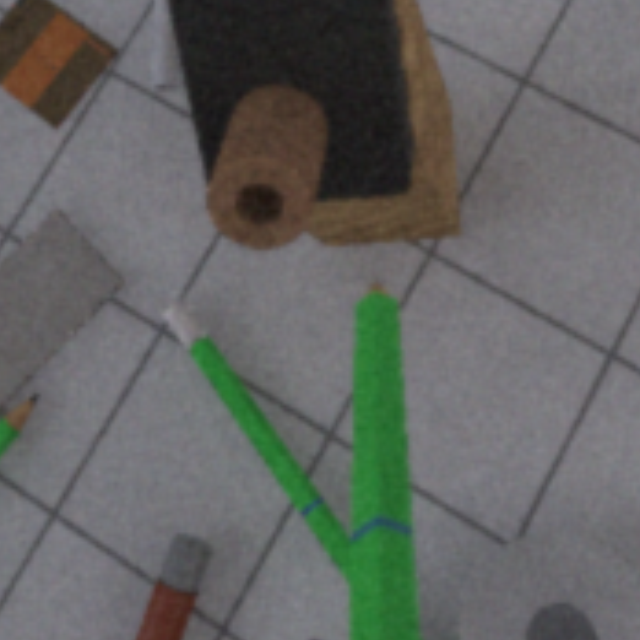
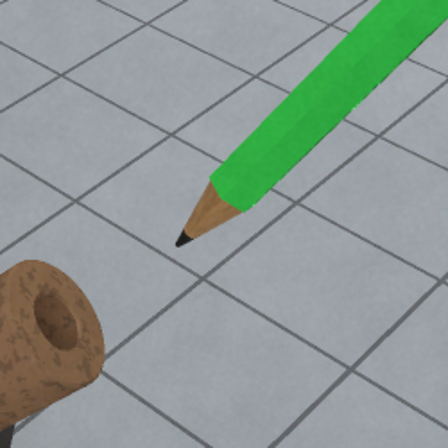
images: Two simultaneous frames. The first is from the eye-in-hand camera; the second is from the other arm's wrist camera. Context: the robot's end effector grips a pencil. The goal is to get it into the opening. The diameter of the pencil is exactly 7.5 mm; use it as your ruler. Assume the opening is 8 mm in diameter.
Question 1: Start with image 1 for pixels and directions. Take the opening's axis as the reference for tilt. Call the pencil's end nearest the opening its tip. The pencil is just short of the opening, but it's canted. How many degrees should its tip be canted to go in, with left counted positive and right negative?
-2°
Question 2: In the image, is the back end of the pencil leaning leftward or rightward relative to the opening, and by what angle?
Rightward, 2°
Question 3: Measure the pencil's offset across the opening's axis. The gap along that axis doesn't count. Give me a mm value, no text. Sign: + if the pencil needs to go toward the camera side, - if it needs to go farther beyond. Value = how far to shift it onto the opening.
5.1
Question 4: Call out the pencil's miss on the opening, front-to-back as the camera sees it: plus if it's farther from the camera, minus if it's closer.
+5.1 mm
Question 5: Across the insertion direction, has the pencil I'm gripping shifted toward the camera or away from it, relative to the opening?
It has shifted away from the camera.
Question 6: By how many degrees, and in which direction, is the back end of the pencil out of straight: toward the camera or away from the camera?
13°, toward the camera
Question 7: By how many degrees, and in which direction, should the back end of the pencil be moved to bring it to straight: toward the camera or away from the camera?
13°, away from the camera
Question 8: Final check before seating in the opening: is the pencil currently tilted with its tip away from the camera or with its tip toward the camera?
It is tilted with its tip 13° away from the camera.
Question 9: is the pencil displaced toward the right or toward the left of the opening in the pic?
toward the right
